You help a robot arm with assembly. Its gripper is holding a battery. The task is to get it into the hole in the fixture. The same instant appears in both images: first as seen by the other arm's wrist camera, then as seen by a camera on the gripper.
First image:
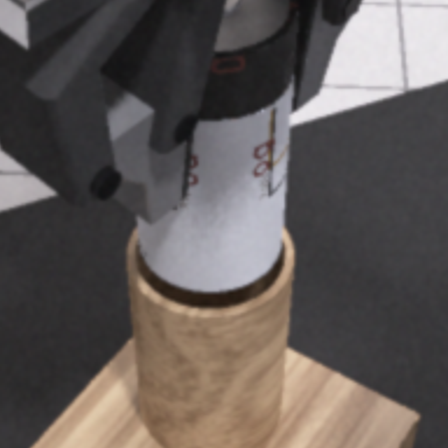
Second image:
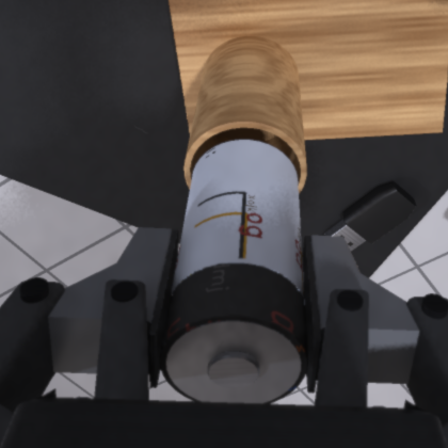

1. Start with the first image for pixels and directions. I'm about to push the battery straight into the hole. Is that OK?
Yes. It's lined up and straight, so slide it straight in.
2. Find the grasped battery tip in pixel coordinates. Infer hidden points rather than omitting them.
(210, 239)
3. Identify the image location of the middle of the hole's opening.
(210, 251)
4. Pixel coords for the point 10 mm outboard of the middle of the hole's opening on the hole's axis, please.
(210, 213)
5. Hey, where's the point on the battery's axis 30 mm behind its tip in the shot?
(210, 109)
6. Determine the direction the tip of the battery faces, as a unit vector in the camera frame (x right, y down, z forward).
[-0.01, 0.64, 0.76]
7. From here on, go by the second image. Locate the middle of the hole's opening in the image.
(245, 173)
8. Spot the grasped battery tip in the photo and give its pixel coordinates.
(245, 181)
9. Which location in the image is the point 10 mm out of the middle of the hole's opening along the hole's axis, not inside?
(244, 200)
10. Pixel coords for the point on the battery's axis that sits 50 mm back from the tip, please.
(233, 366)
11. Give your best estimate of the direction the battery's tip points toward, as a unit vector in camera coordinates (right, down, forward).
[-0.01, -0.49, 0.87]
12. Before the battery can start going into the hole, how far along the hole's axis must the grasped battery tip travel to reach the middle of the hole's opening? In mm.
3 mm
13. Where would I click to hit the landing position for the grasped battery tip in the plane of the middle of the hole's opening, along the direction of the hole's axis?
(245, 173)
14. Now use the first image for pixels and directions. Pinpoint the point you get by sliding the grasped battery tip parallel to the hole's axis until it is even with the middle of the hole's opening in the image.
(210, 251)
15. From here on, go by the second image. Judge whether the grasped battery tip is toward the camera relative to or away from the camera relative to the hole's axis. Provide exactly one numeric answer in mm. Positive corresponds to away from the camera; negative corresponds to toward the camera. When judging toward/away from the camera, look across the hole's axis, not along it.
0
